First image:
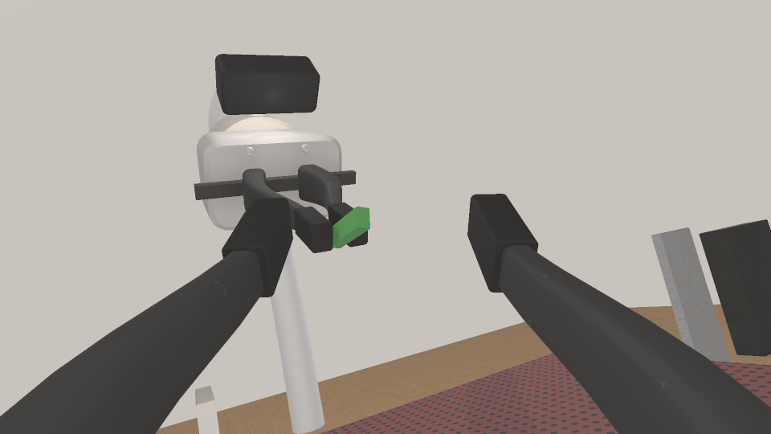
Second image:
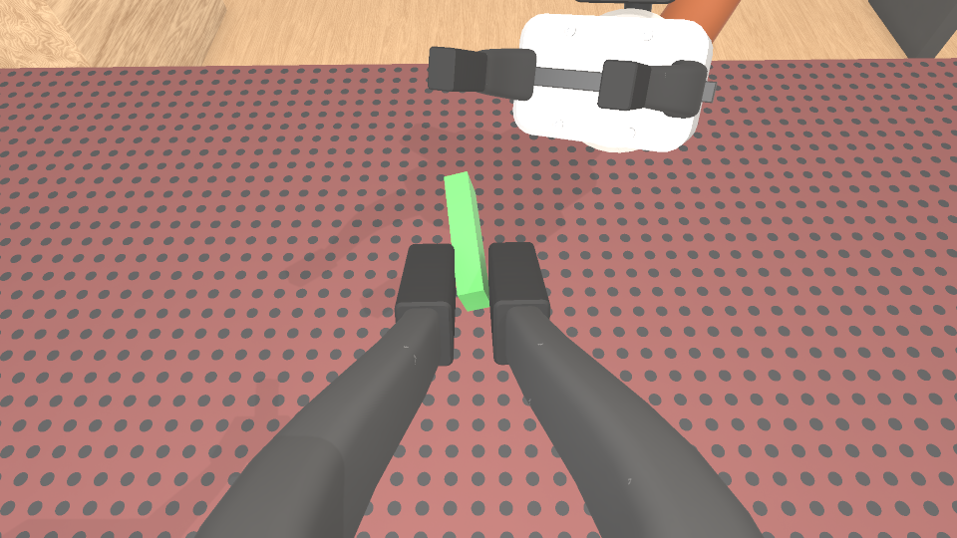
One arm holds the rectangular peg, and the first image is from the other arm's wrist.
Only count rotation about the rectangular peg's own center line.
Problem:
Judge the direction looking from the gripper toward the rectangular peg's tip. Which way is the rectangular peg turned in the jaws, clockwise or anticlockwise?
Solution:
anticlockwise
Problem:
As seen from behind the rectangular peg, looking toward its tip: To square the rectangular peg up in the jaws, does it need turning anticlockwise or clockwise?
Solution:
clockwise
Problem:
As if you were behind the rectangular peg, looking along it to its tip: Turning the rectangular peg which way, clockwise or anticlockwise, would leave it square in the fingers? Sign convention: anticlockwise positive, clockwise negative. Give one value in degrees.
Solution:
-13
